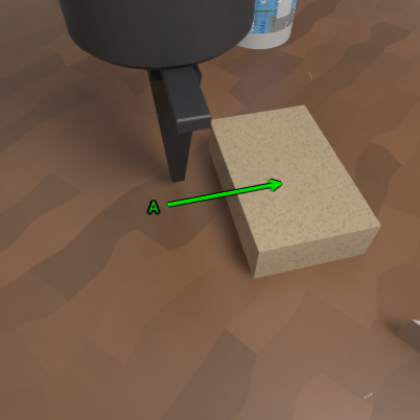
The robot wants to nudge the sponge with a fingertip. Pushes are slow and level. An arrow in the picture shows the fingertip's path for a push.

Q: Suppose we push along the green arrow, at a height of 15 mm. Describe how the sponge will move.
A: It slides along with almost no turn.
